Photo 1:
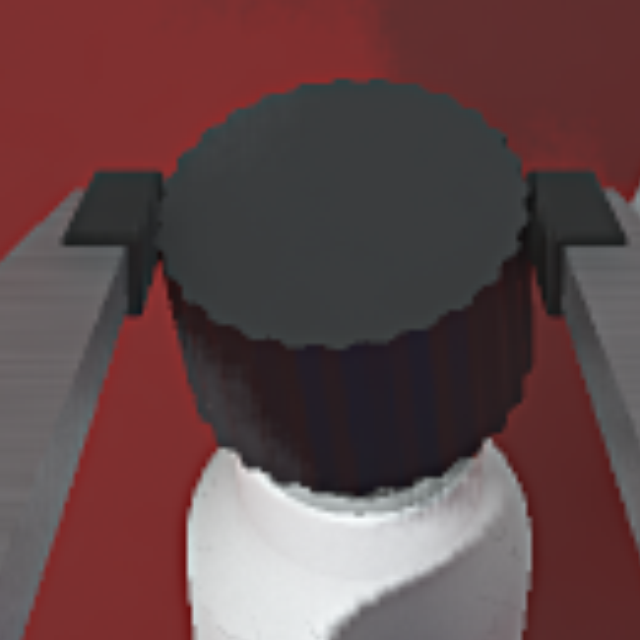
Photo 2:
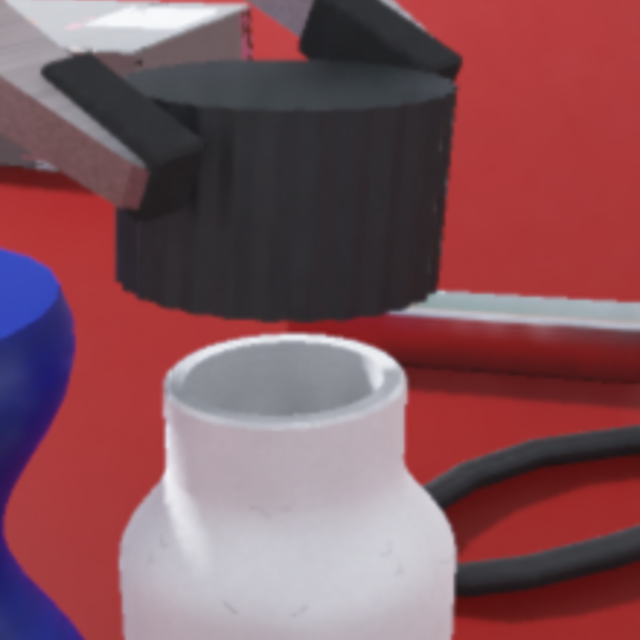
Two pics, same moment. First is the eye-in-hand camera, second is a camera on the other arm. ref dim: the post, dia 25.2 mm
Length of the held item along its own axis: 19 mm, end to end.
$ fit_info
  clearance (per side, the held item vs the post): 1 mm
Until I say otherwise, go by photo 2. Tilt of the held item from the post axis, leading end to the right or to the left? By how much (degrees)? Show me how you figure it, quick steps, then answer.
Leading end at (274, 277)
10 mm back along its center line: (280, 178)
If it were straight, that would be at (273, 180)
The difference has a component of 6.4 px to the right
At about 10.16 px/mm, that's 6.4 / 10.16 = 0.6 mm
Its top leans asin(0.6 / 10) = 3° that way, so its leading end points to the left
So: 3° left
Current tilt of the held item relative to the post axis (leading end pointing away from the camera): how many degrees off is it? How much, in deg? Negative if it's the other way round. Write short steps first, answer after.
If it were straight, the held item would be seen about 71° from end-on
It's seen about 75° from end-on
Its top leans 75 - 71 = 4° further from the camera, so its leading end points nearer to the camera
So: -4
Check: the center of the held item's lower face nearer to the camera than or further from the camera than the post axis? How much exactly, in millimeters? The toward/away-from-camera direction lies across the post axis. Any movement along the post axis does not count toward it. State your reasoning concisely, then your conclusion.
Photo 2: leading end at (274, 277), post at (283, 376)
Photo 1: leading end at (359, 345), post at (359, 408)
Let g be the gap along the axis, d the offset away from photo 2's camera, and s the offset to the right in photo 2
s ≈ -0.8 mm
In photo 2 it looks 10.1 mm out along the axis: 0.93 g + 0.38 d = 10.1
In photo 1 it looks 5.6 mm out along the axis: 0.61 g - 0.52 d + 0.59 s = 5.6
Solving: g = 10.6 mm, d = 0.7 mm
So: 0.7 mm further
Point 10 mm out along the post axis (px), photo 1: (360, 341)
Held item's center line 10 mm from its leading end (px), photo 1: (350, 273)
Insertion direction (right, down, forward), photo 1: [0.00, 0.81, 0.58]
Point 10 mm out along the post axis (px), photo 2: (282, 284)
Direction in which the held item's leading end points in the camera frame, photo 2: [0.01, 0.90, 0.43]
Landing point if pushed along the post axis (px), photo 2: (276, 373)
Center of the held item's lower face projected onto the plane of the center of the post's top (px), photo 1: (359, 417)
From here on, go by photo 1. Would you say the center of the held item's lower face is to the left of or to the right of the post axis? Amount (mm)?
0.0 mm
